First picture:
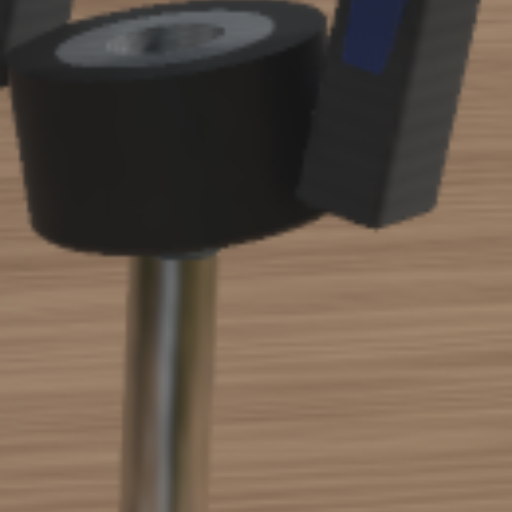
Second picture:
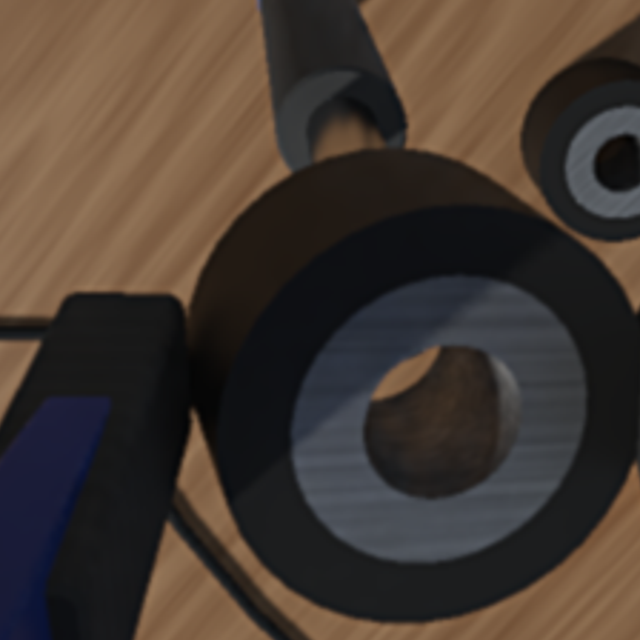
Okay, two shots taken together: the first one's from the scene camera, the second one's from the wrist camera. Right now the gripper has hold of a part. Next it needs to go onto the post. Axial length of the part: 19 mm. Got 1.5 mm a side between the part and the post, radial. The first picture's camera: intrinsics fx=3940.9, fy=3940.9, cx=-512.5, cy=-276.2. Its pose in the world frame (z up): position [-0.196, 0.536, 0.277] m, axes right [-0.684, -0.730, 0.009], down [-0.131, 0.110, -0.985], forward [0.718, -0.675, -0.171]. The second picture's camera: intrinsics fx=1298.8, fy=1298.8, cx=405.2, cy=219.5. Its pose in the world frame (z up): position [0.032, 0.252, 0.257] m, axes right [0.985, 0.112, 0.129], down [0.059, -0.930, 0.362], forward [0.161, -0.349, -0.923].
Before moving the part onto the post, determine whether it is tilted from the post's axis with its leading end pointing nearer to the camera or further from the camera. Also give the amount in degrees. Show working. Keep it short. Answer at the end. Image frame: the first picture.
If it were straight, the part would be seen about 73° from end-on
It's seen about 75° from end-on
Its back end leans 75 - 73 = 2° further from the camera, so its leading end points nearer to the camera
Answer: Nearer, 2°
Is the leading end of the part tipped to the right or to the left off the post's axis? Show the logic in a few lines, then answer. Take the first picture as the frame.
Leading end at (190, 209)
10 mm back along its center line: (176, 119)
If it were straight, that would be at (194, 119)
The difference has a component of 17.3 px to the left
At about 9.52 px/mm, that's 17.3 / 9.52 = 1.8 mm
Its back end leans asin(1.8 / 10) = 10° that way, so its leading end points to the right
Answer: Right
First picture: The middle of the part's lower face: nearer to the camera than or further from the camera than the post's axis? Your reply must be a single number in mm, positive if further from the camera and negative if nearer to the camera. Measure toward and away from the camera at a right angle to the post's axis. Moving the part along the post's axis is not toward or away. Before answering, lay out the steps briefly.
The first picture: leading end at (190, 209), post at (174, 246)
The second picture: leading end at (375, 333), post at (394, 316)
Let g be the gap along the axis, d the offset away from the first picture's camera, and s the offset to the right in the first picture
s ≈ 1.6 mm
In the first picture it looks 4.0 mm out along the axis: 0.96 g + 0.29 d = 4.0
In the second picture it looks 1.1 mm out along the axis: 0.45 g + 0.86 d + 0.24 s = 1.1
Solving: g = 4.7 mm, d = -1.6 mm
Answer: -1.6
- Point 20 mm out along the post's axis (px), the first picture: (181, 66)
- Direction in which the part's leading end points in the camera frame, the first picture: [0.17, 0.98, 0.12]
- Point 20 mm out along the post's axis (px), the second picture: (425, 426)
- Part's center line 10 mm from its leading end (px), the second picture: (409, 377)
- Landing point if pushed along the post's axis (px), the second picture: (370, 310)
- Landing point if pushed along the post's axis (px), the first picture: (188, 252)
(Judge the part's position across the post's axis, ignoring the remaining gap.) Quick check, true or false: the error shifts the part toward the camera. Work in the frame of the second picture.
True
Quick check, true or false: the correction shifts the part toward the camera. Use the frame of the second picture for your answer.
False
